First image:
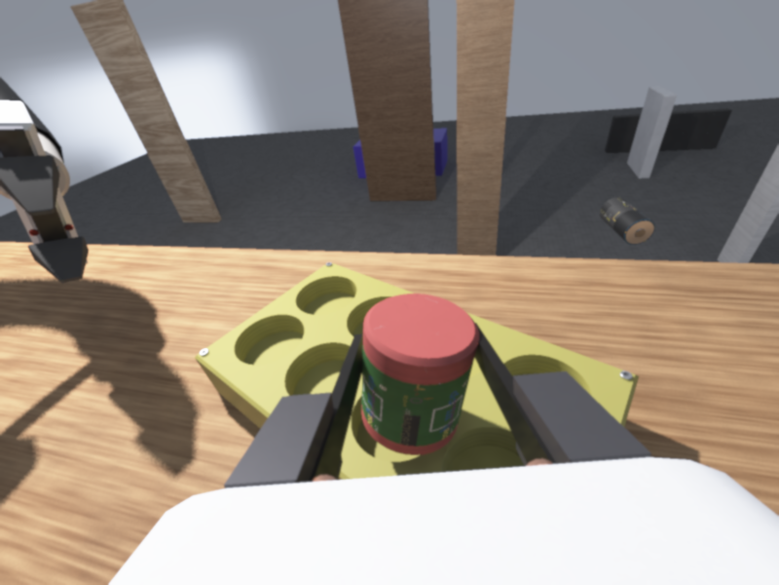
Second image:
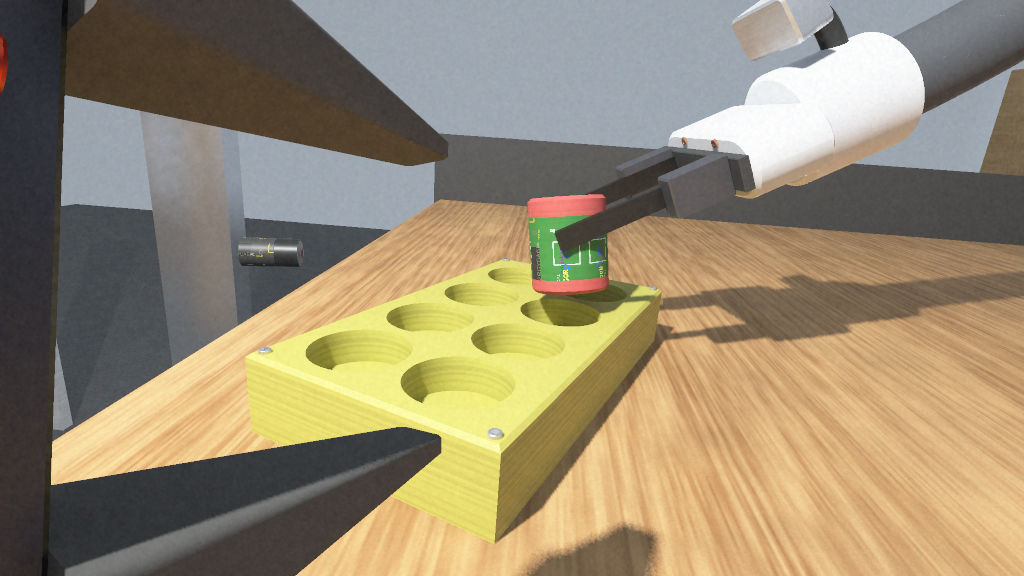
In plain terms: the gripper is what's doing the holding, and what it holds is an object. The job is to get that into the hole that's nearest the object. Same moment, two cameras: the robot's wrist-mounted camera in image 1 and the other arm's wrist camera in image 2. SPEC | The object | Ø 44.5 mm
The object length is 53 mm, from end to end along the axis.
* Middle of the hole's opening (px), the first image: (396, 415)
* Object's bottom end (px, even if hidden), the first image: (409, 413)
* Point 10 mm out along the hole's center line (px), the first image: (394, 404)
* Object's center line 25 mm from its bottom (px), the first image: (414, 374)
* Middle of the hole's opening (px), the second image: (560, 311)
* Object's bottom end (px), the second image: (570, 289)
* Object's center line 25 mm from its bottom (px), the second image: (568, 246)
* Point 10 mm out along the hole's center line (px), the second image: (562, 295)
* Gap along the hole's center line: 11 mm
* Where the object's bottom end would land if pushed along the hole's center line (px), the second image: (568, 307)
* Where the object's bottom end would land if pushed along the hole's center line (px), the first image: (411, 427)
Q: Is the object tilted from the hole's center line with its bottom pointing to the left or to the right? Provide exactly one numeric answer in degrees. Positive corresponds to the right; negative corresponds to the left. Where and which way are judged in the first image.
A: -11
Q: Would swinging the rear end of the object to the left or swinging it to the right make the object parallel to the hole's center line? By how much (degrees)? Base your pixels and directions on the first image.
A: 11° left
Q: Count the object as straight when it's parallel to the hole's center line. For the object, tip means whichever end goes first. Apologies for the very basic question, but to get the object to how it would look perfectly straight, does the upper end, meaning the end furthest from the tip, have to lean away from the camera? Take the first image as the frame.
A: No
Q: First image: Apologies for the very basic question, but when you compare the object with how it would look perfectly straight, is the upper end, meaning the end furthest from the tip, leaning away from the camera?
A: Yes
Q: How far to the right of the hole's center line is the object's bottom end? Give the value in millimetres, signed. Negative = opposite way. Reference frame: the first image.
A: +6
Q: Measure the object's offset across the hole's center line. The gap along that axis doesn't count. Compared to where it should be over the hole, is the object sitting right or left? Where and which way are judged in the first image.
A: right
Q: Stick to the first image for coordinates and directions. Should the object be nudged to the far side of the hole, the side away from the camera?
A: Yes
